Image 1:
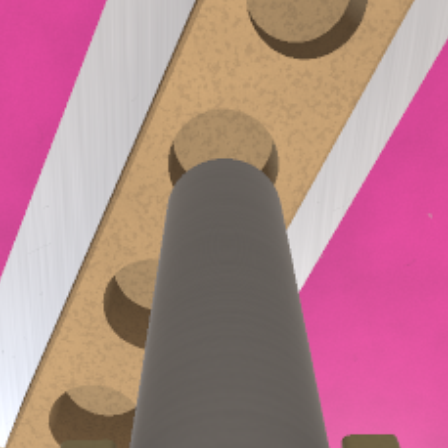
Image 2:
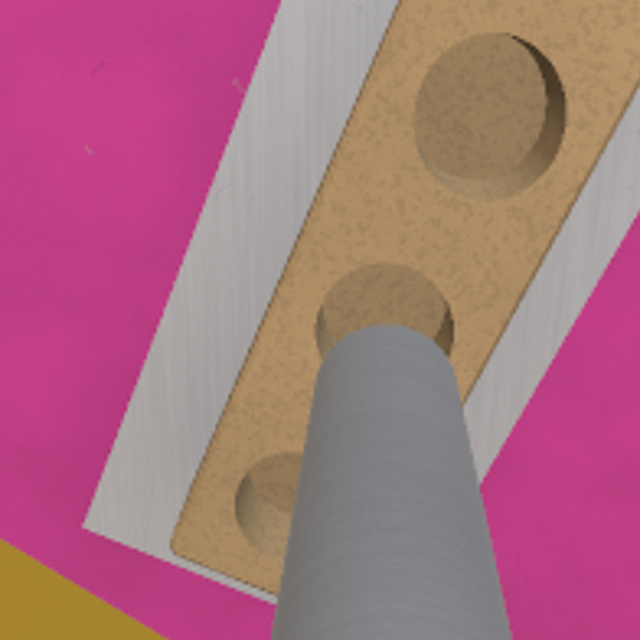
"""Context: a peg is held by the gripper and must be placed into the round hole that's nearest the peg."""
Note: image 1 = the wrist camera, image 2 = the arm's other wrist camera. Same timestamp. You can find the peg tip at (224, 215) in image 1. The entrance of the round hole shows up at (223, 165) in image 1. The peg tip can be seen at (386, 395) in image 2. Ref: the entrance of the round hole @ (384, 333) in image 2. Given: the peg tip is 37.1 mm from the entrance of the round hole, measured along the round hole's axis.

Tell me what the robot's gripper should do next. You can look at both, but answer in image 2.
It's lined up and straight, so slide it straight in.
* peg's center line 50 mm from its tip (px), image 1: (226, 324)
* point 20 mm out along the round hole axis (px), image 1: (223, 190)
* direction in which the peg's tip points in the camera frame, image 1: [-0.02, -0.51, 0.86]
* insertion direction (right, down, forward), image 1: [-0.02, -0.50, 0.87]
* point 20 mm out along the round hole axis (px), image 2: (385, 364)
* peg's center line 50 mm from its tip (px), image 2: (388, 523)
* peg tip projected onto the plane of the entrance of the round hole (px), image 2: (384, 334)
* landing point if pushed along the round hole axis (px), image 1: (223, 165)
